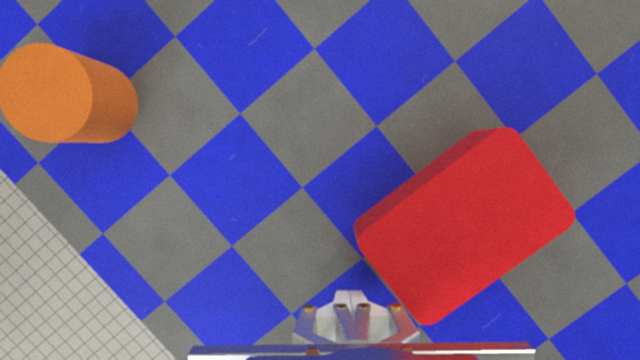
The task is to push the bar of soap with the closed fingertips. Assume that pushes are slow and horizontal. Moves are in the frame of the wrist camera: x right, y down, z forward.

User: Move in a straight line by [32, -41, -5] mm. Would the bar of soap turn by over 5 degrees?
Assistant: Yes.

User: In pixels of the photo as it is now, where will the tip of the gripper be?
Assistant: [412, 230]

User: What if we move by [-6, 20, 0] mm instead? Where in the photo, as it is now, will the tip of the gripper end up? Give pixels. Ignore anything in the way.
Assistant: [338, 342]

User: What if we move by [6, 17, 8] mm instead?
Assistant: [357, 330]

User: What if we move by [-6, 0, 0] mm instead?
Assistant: [338, 305]

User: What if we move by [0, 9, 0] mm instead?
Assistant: [349, 323]
